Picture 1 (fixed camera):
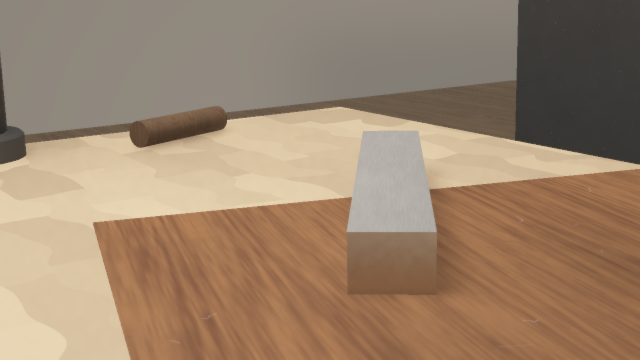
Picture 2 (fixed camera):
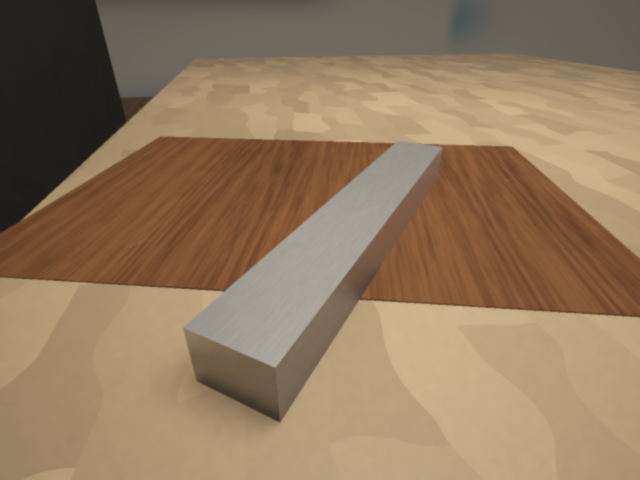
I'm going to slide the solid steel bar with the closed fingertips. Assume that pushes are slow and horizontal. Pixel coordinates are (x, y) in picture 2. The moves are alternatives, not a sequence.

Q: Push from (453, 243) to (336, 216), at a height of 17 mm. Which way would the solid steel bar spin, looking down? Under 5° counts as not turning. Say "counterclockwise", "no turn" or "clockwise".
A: clockwise

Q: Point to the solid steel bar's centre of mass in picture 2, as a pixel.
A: (364, 221)

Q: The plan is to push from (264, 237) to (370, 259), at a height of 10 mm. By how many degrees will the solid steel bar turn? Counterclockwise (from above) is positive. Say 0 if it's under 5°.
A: 20

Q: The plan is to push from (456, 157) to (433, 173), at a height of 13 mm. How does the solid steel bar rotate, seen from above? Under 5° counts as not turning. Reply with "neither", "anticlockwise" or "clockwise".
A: neither

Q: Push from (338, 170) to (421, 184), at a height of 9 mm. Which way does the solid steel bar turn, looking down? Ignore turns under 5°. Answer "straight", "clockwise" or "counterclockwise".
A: clockwise
